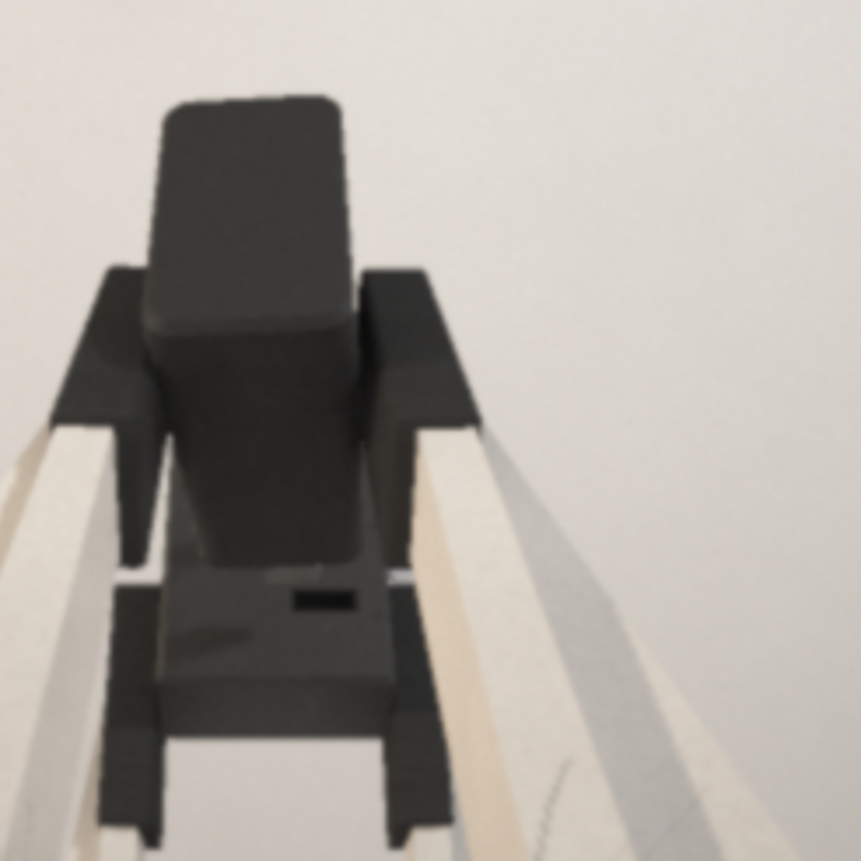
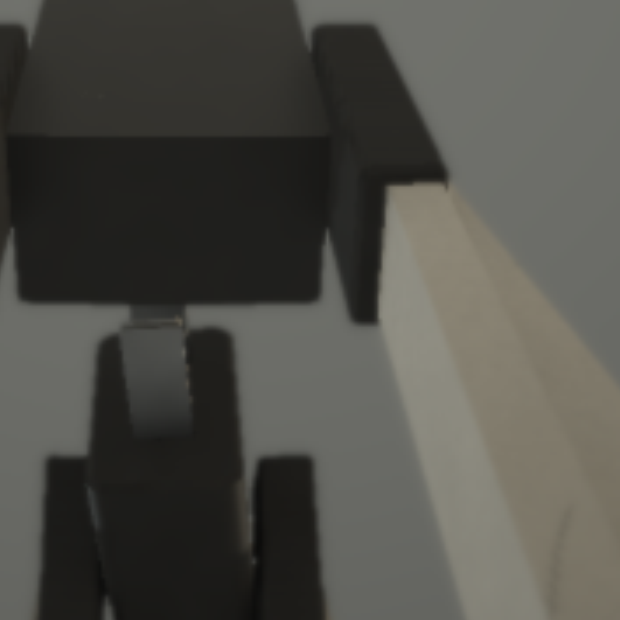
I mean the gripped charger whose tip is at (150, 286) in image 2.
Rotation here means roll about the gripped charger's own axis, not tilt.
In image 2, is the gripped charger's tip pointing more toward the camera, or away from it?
Toward

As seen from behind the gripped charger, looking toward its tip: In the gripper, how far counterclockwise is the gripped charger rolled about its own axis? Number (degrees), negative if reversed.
0
